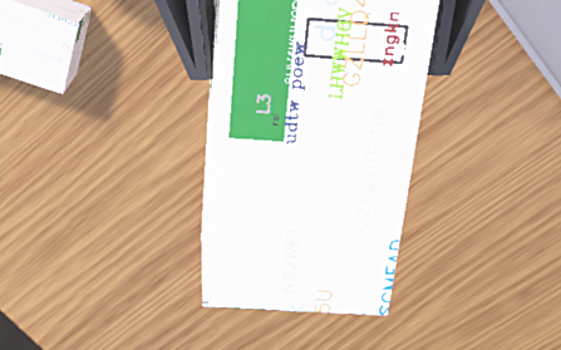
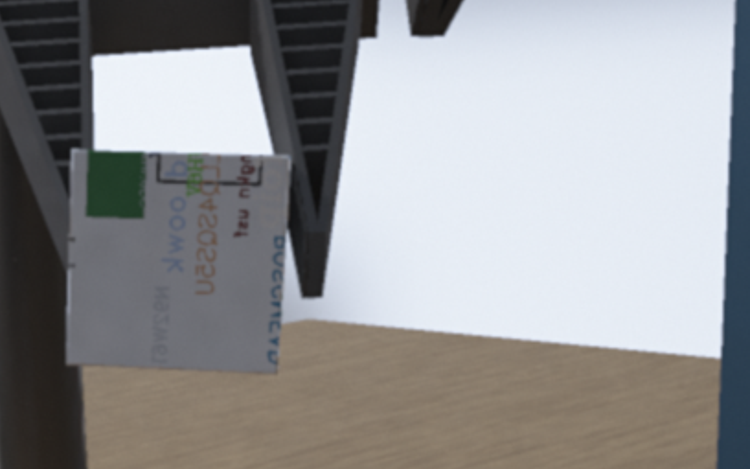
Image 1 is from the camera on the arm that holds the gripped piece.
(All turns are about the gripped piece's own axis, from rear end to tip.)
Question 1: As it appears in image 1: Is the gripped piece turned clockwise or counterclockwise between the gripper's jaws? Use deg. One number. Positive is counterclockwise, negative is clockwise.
5

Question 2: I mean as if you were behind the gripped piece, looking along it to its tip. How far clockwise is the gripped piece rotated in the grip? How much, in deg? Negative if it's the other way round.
-5

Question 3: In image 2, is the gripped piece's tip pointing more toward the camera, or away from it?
toward
